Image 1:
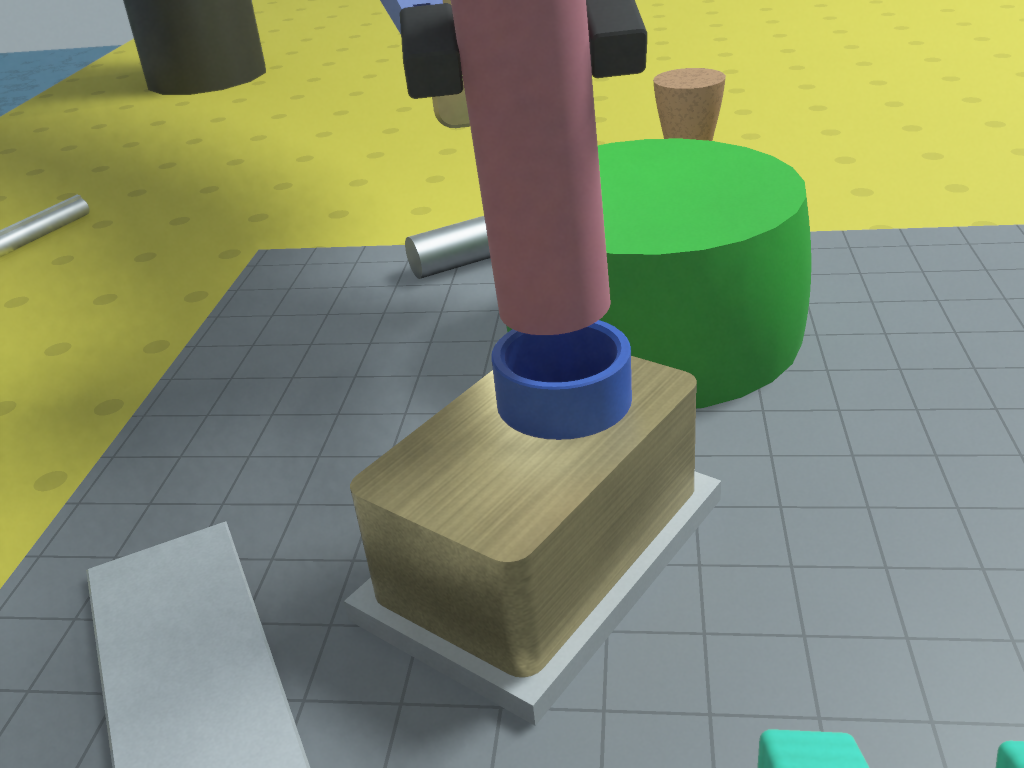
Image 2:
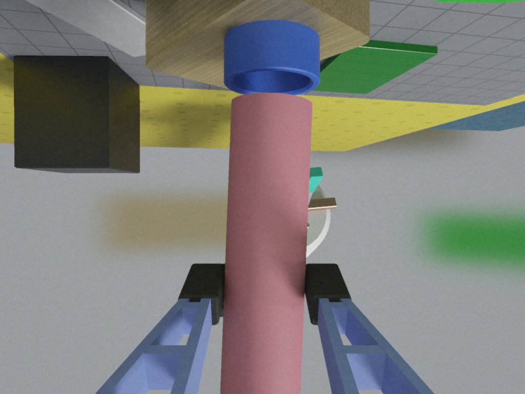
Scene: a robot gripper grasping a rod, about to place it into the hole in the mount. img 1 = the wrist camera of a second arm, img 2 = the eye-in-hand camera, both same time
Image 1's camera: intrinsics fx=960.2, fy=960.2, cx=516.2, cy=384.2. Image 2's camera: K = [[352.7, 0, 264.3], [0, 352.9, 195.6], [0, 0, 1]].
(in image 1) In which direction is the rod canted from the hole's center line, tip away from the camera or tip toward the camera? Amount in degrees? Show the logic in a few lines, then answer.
If it were straight, the rod would be seen about 62° from end-on
It's seen about 61° from end-on
Its rear end leans 62 - 61 = 1° toward the camera, so its tip points away from the camera
=> Away, 1°
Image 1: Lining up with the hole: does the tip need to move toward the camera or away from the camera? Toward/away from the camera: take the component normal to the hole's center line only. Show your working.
Image 1: tip at [554, 306], hole at [560, 349]
Image 2: tip at [271, 104], hole at [271, 84]
Let g be the gap along the axis, d the offset away from image 1's camera, and s the offset to the right in image 1
s ≈ -0.6 mm
In image 1 it looks 9.5 mm out along the axis: 0.86 g + 0.52 d = 9.5
In image 2 it looks 5.6 mm out along the axis: 0.96 g - 0.29 d + 0.03 s = 5.6
Solving: g = 7.6 mm, d = 5.7 mm
=> Toward
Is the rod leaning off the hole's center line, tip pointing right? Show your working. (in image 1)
Tip at [554, 306]
50 mm back along its center line: [527, 77]
If it were straight, that would be at [537, 75]
The difference has a component of 10.4 px left
At about 5.25 px/mm, that's 10.4 / 5.25 = 2.0 mm
Its rear end leans asin(2.0 / 50) = 2° that way, so its tip points right
=> Yes
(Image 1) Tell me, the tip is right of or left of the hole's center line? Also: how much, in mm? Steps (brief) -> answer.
Tip at [554, 306], hole at [560, 349]
Gap along the axis ≈ 7.6 mm
Pushed straight in, it lands at [556, 336]
Its miss has a component of 2.8 px left
Scale that way ≈ 4.54 px/mm
Offset = 2.8 / 4.54 = 0.6 mm
=> Left, 0.6 mm
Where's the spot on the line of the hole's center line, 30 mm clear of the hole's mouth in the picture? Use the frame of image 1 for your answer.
[551, 221]
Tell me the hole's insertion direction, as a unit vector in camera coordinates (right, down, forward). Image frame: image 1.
[0.09, 0.84, 0.54]
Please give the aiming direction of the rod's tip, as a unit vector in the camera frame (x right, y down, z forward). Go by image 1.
[0.12, 0.83, 0.55]
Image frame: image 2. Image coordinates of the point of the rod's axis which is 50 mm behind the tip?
[265, 268]
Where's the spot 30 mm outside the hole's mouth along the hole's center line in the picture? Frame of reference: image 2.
[271, 178]
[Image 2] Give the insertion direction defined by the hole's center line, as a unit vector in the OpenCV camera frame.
[0.00, -1.00, -0.01]
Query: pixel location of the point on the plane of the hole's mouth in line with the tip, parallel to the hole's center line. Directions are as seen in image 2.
[271, 78]
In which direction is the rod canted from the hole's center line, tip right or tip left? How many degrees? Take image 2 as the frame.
Right, 2°
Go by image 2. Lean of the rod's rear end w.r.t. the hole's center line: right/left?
Left
